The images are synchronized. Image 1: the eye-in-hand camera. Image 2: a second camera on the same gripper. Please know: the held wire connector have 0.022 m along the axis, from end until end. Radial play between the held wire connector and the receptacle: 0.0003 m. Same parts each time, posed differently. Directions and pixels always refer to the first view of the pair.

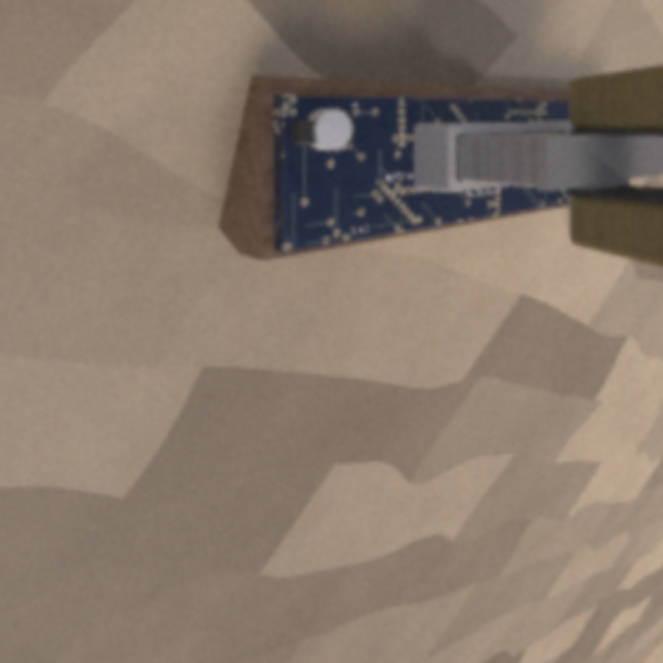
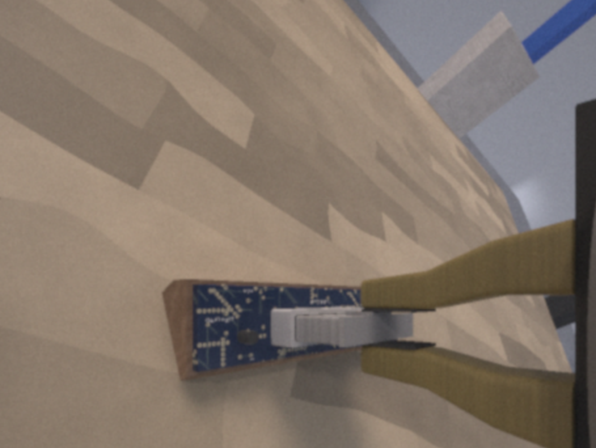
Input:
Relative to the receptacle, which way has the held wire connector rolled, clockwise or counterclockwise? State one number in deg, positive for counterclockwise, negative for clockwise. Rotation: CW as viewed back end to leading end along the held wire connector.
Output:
0
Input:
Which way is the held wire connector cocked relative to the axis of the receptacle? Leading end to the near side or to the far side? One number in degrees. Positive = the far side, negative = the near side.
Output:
0
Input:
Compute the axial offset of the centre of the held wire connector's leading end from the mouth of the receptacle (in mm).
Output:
0

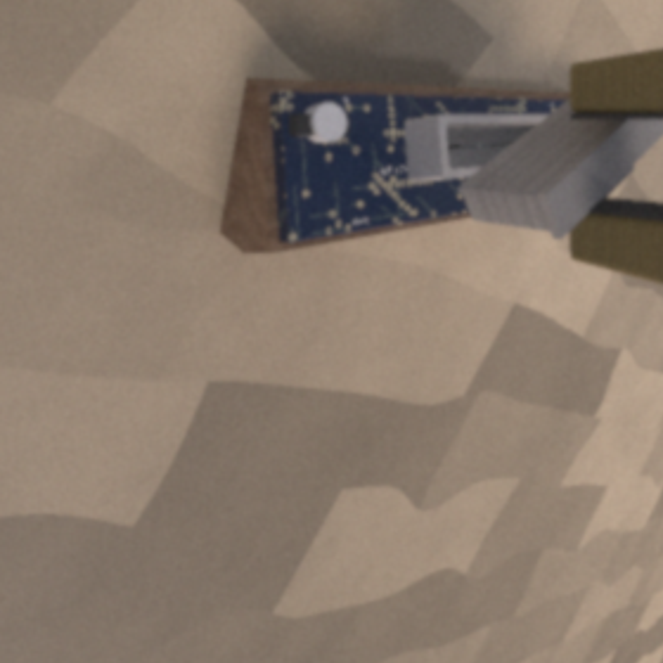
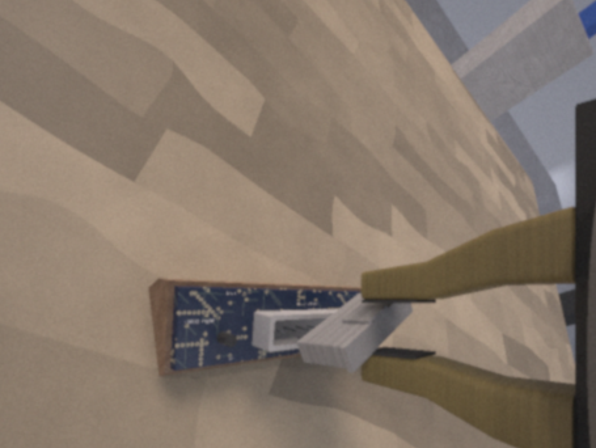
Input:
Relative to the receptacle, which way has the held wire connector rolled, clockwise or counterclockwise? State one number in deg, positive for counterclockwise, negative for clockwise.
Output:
26
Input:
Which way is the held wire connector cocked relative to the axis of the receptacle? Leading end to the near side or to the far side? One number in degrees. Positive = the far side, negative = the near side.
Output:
3
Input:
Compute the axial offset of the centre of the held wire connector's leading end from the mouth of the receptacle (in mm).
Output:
6
